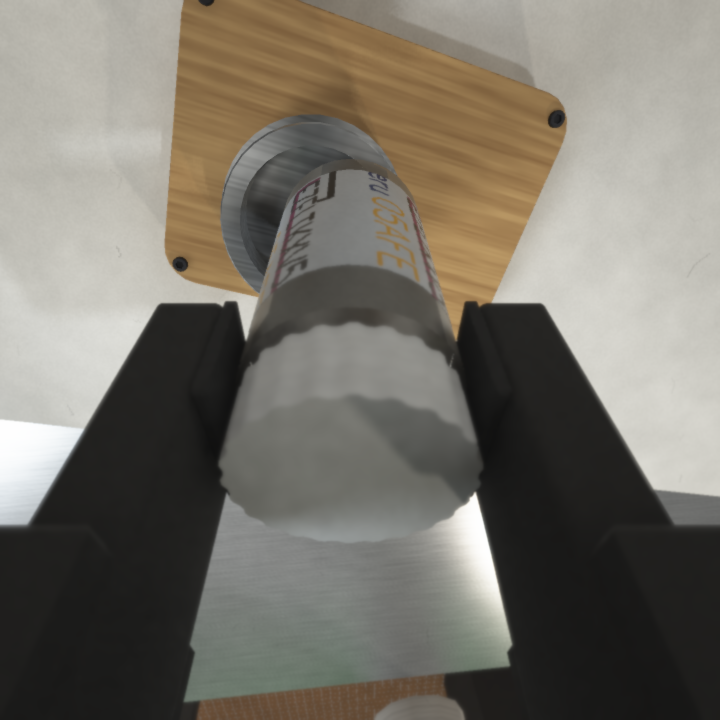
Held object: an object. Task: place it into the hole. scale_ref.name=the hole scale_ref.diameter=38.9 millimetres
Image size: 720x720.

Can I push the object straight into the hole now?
Not yet. Tilt the object's tail end 4 degrees to the right and 14 degrees toward the top of the picture, pivoting on its leading end. Move the object 9.2 mm to the left. Then guide it straight in.
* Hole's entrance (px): (314, 227)
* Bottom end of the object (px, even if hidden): (350, 227)
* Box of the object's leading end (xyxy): [291, 165, 410, 279]
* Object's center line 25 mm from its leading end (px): (350, 279)
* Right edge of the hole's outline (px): (387, 226)
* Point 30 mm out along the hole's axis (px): (315, 256)
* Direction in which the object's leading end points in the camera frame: [0.00, -0.67, 0.74]
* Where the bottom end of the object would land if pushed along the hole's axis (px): (349, 224)
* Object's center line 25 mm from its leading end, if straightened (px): (360, 251)
